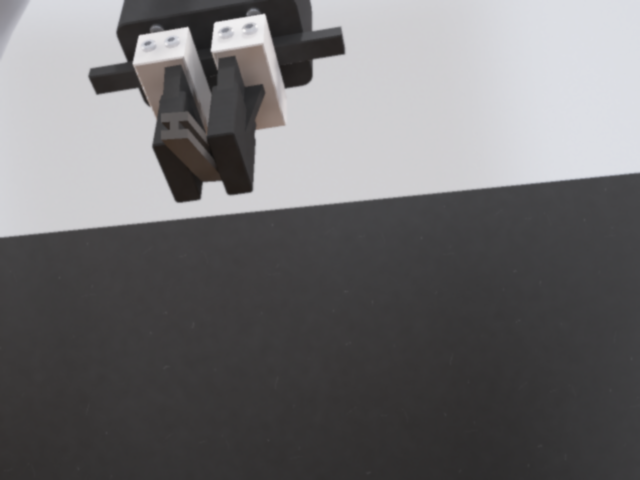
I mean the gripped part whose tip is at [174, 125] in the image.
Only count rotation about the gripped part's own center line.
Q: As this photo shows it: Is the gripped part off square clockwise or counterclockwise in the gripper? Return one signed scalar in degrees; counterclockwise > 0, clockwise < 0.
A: -5
